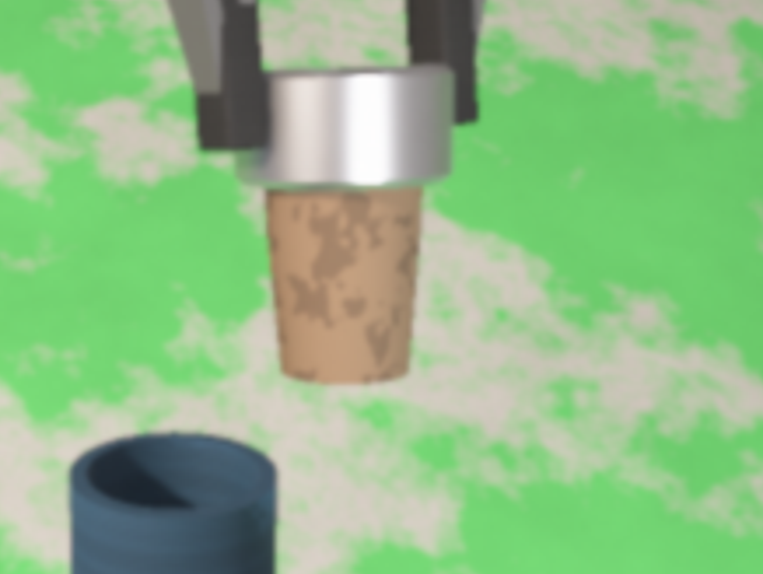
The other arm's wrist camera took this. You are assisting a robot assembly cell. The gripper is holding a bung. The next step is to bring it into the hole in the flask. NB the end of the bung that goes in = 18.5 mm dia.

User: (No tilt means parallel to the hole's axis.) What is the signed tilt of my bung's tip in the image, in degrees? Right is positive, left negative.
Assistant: 2.0°

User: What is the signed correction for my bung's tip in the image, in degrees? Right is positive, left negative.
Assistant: -2.0°

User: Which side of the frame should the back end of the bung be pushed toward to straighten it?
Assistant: Right

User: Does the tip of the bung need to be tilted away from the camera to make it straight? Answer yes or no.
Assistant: yes

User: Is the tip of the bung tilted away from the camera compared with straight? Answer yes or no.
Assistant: no

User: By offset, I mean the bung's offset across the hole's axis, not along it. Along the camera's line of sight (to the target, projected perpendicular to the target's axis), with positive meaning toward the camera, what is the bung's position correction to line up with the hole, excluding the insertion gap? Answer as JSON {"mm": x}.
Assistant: {"mm": 18.4}

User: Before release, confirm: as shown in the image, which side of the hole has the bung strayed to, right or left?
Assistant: Right
